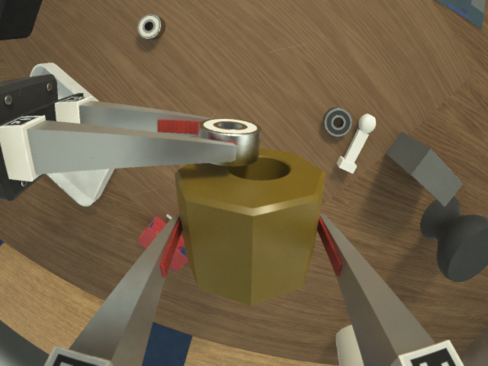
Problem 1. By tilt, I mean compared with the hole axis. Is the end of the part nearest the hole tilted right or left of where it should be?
left
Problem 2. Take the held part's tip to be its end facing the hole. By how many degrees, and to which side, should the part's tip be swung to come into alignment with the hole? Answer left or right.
5 degrees, right
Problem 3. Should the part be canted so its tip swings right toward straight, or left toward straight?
Right
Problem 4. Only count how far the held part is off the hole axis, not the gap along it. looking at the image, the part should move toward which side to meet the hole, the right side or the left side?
the right side
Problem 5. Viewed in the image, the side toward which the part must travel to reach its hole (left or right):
Right
